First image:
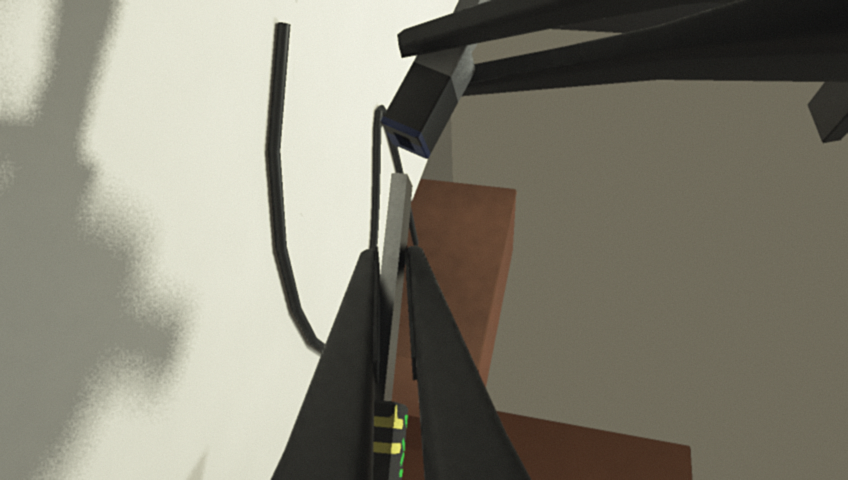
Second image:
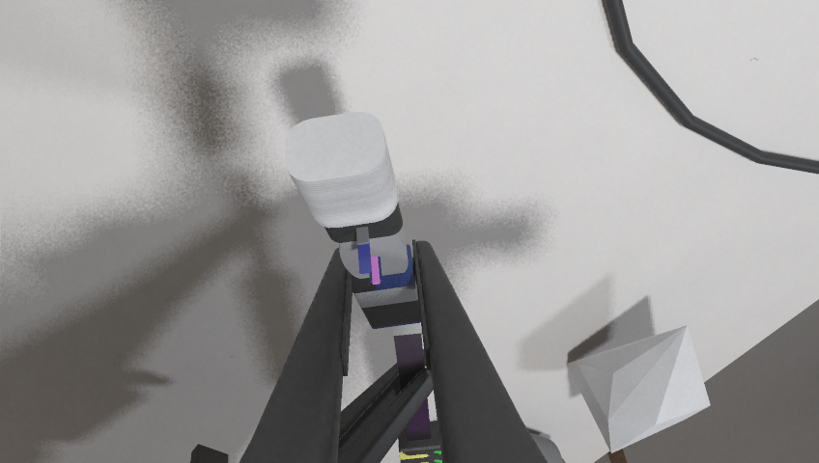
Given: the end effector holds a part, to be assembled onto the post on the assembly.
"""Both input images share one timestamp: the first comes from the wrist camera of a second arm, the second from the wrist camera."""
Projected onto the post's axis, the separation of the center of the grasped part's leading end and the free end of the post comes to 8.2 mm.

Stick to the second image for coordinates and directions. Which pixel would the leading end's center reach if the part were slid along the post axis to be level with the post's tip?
x=399, y=330
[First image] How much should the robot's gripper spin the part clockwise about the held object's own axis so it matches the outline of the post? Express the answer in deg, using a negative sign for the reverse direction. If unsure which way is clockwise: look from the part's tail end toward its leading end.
0.0
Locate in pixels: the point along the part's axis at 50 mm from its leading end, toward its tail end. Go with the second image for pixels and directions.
x=358, y=207
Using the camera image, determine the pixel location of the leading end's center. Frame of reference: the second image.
x=396, y=307
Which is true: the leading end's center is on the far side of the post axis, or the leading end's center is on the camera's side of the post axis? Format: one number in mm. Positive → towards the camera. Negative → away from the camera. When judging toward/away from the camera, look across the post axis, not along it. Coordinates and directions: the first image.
1.9
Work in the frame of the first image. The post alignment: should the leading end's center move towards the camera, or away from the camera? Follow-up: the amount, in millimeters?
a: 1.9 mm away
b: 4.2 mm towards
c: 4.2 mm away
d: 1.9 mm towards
a
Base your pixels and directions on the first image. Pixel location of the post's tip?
x=402, y=179
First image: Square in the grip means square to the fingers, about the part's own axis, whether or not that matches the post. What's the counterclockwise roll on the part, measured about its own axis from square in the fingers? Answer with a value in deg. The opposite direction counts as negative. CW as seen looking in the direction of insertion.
1.9
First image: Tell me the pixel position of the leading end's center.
x=404, y=141
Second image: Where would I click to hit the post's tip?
x=407, y=329
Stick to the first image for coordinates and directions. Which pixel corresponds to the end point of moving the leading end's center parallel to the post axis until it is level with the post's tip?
x=400, y=176
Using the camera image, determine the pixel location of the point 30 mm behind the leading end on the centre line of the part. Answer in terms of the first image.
x=466, y=27
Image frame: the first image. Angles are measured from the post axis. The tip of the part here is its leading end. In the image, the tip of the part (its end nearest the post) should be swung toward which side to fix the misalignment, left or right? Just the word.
right
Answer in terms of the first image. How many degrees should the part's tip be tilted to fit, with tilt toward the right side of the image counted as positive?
21.8°
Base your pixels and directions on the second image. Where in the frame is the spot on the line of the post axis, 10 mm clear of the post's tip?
x=403, y=301
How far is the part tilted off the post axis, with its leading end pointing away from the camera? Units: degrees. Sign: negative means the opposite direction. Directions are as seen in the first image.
9.7
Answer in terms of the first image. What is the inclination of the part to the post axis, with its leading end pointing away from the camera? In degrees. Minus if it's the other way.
9.7
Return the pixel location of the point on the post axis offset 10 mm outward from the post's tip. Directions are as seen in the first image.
x=406, y=138
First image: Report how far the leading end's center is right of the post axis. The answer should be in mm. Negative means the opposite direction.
-0.4
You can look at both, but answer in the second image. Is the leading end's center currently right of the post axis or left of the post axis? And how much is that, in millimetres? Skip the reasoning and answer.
Left, 1.9 mm
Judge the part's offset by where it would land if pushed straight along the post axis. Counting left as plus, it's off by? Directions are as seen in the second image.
1.9 mm
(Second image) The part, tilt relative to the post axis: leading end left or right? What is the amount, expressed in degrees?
Right, 4.7 degrees
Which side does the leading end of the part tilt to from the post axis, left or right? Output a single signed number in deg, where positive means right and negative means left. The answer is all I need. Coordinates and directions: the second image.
4.7
